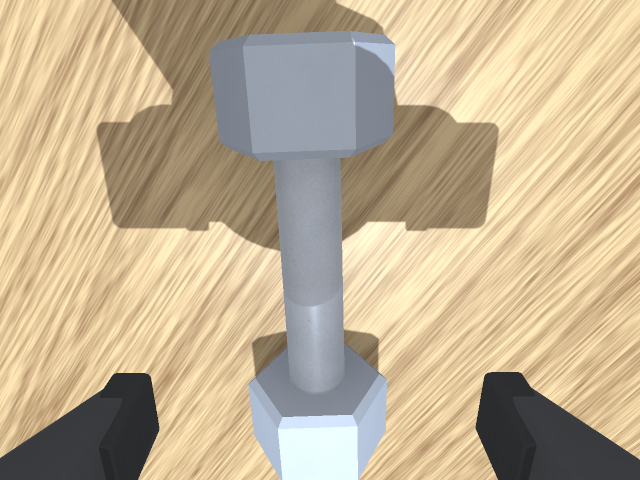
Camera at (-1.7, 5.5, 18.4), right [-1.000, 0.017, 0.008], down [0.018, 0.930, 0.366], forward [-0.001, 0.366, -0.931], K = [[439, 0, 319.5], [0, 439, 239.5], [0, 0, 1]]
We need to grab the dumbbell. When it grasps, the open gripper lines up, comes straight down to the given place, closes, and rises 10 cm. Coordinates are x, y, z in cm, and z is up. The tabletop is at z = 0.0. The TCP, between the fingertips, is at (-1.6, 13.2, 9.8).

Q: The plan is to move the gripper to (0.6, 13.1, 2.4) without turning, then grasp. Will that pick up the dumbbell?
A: Yes.

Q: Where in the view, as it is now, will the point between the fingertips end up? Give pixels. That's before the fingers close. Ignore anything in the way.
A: (261, 270)

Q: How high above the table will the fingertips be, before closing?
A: 2.4 cm
